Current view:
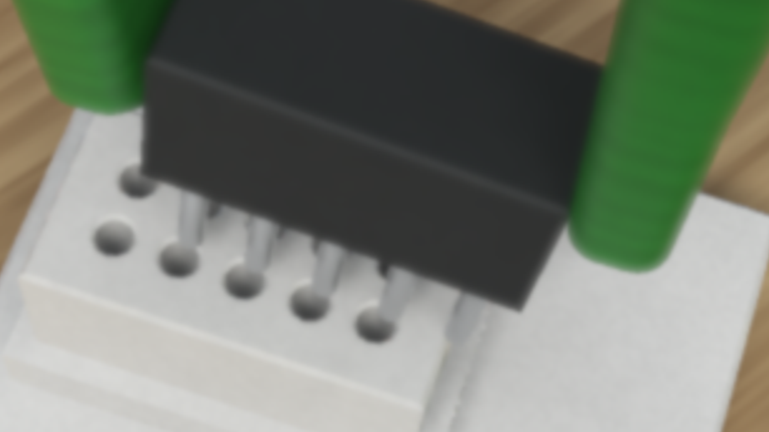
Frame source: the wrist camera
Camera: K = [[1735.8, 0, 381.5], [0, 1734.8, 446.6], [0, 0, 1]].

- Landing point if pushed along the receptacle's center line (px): (333, 271)
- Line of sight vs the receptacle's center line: 26°
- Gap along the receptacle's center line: 3 mm

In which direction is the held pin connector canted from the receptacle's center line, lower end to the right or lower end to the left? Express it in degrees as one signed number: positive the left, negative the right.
5

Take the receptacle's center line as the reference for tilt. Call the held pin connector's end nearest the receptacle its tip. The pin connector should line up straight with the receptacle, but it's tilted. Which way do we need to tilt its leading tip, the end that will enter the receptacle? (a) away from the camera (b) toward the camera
a

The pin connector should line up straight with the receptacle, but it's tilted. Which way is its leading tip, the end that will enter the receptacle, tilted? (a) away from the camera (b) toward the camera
b
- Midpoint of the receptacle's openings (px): (256, 249)

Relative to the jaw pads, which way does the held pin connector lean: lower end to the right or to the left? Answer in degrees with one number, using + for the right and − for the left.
-7
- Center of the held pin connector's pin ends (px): (335, 255)

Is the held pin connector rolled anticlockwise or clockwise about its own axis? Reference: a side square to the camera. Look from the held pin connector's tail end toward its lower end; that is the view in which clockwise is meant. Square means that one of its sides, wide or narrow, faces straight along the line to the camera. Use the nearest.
Clockwise

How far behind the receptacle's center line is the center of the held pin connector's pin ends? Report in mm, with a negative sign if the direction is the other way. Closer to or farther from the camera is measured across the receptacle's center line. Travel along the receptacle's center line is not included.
-1

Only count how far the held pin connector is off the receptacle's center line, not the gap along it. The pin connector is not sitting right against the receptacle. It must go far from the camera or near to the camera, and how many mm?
Far from the camera, by 1 mm.
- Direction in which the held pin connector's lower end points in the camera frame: [-0.15, 0.38, 0.91]
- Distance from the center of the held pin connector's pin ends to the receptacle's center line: 6 mm
